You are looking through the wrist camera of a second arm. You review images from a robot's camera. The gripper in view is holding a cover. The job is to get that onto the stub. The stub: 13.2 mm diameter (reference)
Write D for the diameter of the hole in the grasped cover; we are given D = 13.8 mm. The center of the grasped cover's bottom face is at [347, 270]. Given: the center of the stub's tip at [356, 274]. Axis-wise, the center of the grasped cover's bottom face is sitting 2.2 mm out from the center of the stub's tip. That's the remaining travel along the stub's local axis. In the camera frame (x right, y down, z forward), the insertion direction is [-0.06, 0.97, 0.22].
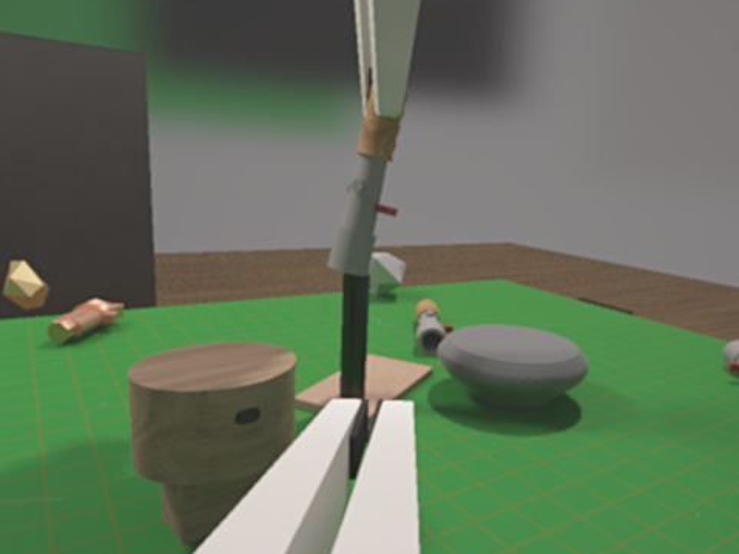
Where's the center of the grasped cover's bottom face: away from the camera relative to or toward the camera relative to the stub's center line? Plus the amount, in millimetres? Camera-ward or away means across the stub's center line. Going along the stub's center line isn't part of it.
Can't tell exactly from this view: somewhere between 9.0 mm toward and 8.0 mm away. A closer look or another angle would help.

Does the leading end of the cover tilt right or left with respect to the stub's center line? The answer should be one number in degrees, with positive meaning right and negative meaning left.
-11

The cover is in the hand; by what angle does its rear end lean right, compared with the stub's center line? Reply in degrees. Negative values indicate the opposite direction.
11

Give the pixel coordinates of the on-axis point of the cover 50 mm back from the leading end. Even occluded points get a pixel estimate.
[372, 166]

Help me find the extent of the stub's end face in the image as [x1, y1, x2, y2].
[343, 271, 370, 276]

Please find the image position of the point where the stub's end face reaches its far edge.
[356, 271]

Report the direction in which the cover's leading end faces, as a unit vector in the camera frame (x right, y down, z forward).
[-0.25, 0.96, 0.15]

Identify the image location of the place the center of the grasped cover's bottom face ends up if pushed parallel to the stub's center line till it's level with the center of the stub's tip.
[347, 275]
